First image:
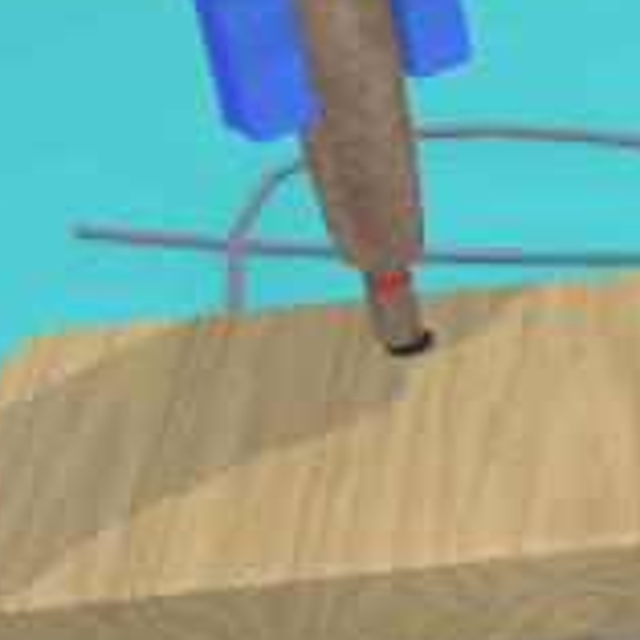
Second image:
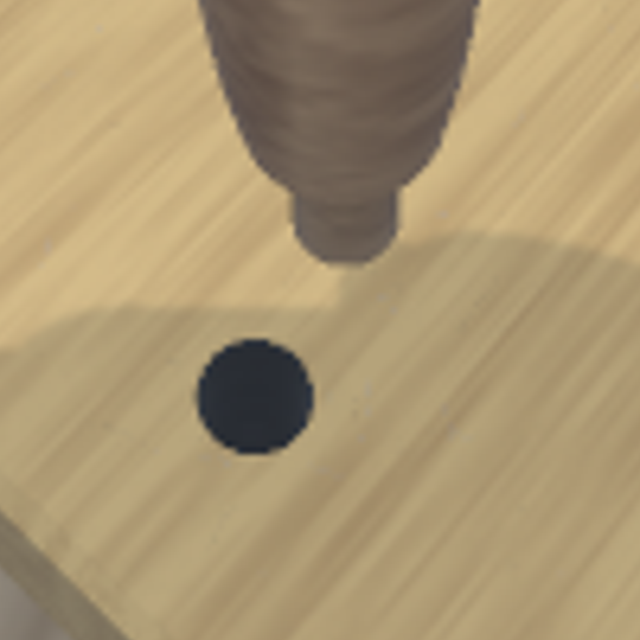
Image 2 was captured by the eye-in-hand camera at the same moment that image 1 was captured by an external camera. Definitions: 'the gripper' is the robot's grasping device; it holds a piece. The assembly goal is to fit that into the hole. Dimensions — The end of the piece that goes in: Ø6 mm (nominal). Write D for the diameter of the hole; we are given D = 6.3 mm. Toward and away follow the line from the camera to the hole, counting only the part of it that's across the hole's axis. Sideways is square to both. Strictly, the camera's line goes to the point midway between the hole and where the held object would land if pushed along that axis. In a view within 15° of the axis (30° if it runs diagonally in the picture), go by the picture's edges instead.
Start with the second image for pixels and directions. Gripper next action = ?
Swing the piece's rear end 4° to the right, pivoting on its bottom. Shift the piece 4.2 mm to the left and 7.7 mm nearer to the camera. Then guide it straight in.
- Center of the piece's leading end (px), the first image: (399, 334)
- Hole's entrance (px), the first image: (409, 342)
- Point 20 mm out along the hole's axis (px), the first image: (373, 215)
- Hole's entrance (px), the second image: (255, 396)
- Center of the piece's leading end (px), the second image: (346, 217)
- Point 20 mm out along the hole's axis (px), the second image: (261, 240)
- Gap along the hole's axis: 7.0 mm
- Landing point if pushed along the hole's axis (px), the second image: (339, 271)
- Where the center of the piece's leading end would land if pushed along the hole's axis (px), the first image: (412, 379)
